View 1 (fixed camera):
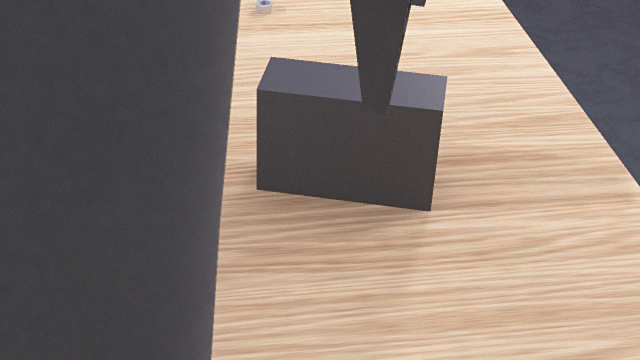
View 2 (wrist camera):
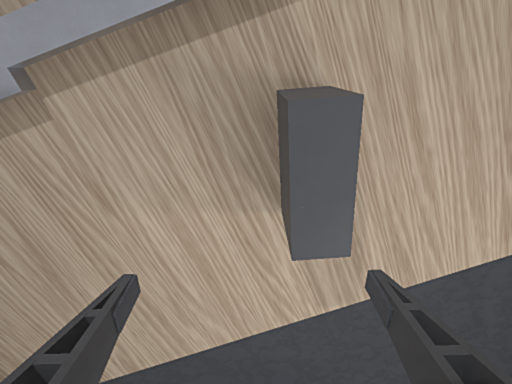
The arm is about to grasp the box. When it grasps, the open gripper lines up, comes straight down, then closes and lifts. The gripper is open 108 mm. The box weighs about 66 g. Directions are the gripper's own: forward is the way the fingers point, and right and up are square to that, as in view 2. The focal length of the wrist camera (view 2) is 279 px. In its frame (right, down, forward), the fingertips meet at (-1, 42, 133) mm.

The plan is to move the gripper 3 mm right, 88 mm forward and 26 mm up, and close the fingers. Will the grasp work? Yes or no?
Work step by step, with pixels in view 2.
Open fingertips: (181, 168) and (330, 166)
Their height above the table: 24 mm
Way in: a finger hits the box at (350, 198).
Answer: No

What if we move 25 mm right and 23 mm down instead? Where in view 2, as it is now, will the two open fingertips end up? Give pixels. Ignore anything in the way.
(197, 316) and (407, 311)

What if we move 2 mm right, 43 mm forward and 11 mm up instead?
(165, 216) and (344, 213)

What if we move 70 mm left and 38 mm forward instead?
(43, 239) and (226, 236)
